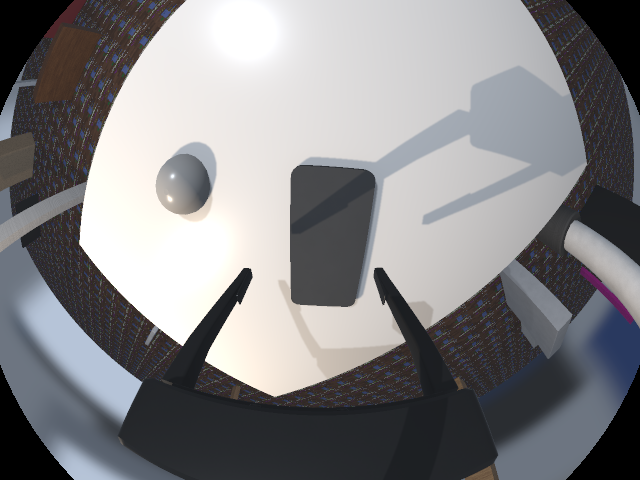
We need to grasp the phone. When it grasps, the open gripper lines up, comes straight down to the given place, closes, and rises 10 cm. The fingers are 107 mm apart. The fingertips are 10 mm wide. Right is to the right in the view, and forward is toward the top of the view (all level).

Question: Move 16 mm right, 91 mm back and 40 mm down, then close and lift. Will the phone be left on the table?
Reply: Yes

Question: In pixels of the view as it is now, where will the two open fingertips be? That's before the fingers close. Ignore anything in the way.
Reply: [285, 313] and [369, 312]

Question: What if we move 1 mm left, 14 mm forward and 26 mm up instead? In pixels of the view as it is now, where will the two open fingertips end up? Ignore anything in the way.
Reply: [238, 276] and [381, 276]
